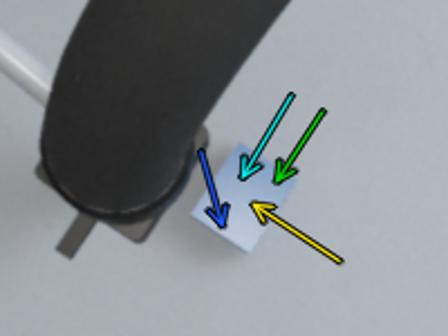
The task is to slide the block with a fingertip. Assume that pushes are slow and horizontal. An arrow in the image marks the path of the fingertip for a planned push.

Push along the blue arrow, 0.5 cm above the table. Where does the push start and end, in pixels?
From (200, 151) to (222, 225)

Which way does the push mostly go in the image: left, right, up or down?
down

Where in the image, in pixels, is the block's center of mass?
(244, 198)

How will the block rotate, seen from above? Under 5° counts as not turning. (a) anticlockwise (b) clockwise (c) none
a
